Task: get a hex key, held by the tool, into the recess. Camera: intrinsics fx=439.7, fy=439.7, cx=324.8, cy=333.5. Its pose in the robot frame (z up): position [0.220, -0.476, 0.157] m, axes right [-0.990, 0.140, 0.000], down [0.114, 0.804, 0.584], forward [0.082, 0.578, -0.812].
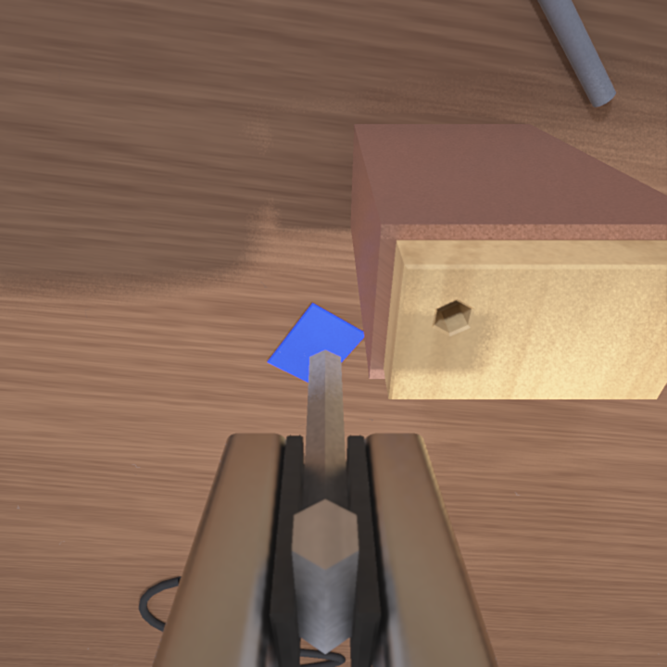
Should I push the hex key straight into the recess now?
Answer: Not yet. Move the hex key 22.3 mm right and 0.8 mm toward the camera. Then slide it straight in.

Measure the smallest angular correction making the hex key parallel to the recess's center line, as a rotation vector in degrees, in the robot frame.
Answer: [0, 0, 0]

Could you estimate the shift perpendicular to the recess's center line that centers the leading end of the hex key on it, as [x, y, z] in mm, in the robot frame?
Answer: [-22.1, -3.0, 0.0]

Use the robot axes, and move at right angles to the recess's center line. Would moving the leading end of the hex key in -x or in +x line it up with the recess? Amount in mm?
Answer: 22.1 mm -x

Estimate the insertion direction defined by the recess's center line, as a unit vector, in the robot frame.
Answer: [0.00, 0.00, -1.00]
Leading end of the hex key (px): [325, 362]
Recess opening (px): [453, 318]
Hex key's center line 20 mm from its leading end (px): [325, 459]
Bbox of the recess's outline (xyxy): [435, 302, 471, 333]
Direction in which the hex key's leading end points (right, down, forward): [0.00, -0.58, 0.81]
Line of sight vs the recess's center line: 37°
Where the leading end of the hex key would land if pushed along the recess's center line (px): [325, 347]
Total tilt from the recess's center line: 0°
